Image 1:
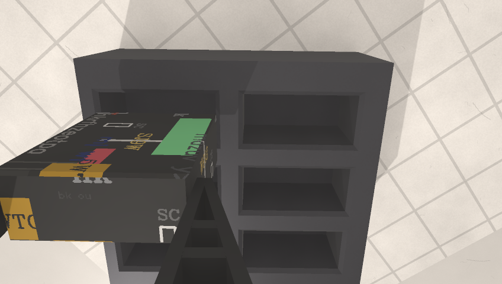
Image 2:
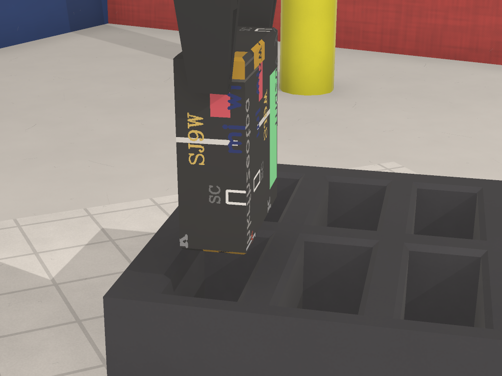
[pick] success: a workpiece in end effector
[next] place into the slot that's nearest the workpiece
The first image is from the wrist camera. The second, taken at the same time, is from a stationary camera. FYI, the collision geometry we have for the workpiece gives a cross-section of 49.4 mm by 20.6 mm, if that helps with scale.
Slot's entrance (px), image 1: (157,119)
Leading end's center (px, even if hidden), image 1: (159,136)
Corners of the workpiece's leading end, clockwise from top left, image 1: (101,113), (214,115), (215,157), (106,155)
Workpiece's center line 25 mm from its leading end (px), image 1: (139,158)
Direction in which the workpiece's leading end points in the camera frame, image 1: [0.01, -0.32, 0.95]
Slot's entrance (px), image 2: (218,259)
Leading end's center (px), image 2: (231,222)
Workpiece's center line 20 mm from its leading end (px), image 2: (231,164)
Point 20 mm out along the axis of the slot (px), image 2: (218,202)
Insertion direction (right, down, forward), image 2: [-0.01, 0.94, 0.34]
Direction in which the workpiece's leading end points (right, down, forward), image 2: [0.01, 0.94, 0.34]
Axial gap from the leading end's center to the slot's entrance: 12 mm
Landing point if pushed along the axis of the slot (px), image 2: (231,256)
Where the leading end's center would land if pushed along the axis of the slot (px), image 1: (166,127)
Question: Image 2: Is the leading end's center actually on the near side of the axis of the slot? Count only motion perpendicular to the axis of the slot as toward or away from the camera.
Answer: No
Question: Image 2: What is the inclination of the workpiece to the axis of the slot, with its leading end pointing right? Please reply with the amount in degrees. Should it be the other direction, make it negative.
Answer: 1
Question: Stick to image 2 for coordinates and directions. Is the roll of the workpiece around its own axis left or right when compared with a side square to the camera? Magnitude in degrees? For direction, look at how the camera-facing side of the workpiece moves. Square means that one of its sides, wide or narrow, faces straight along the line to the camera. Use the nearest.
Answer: 14° left
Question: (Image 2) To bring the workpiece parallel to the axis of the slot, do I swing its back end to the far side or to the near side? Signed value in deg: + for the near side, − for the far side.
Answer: 0
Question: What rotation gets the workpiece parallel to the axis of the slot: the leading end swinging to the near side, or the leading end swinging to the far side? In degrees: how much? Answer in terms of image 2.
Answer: 0°
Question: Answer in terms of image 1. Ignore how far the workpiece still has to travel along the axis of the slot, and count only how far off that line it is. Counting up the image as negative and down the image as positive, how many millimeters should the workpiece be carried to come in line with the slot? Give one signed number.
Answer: -4 mm
